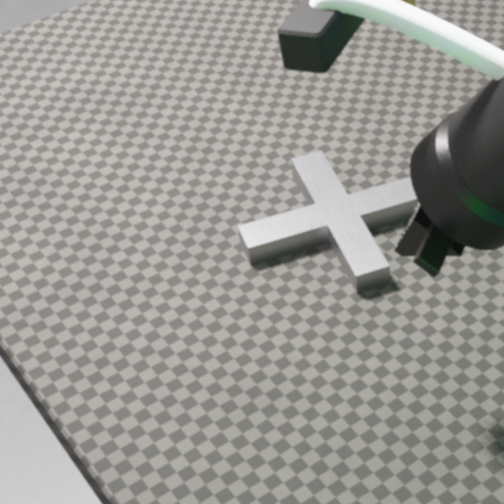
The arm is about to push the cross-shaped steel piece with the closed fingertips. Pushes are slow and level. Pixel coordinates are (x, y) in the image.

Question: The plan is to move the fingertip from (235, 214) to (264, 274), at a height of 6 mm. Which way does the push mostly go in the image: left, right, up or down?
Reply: down

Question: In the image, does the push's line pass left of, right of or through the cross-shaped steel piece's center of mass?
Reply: Left of it

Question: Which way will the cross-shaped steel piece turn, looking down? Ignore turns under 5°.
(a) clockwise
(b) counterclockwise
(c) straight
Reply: b
